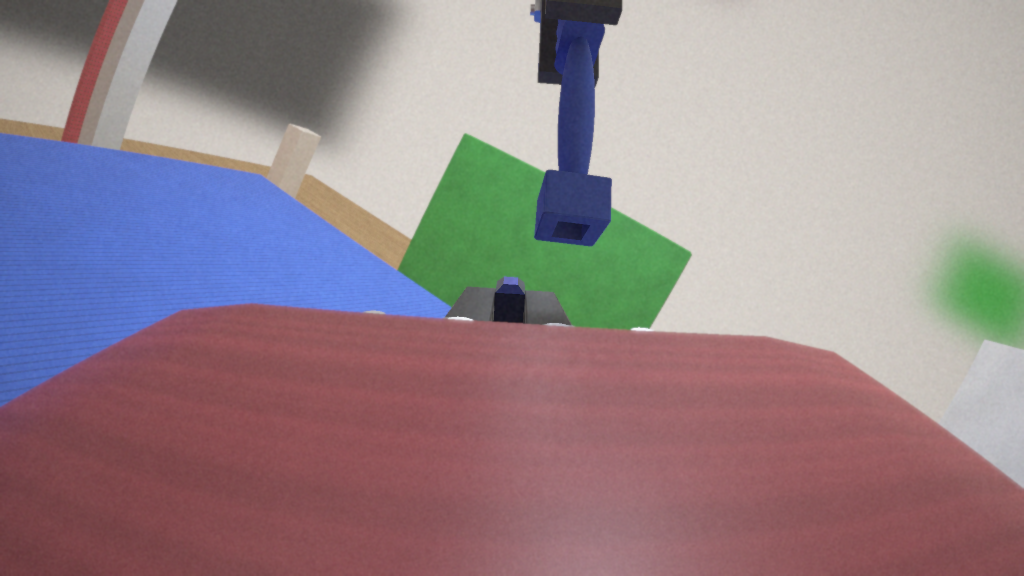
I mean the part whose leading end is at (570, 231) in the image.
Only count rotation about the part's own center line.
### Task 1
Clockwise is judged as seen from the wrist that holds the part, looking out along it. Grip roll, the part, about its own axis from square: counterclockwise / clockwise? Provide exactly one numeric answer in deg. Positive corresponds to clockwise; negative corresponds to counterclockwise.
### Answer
-3
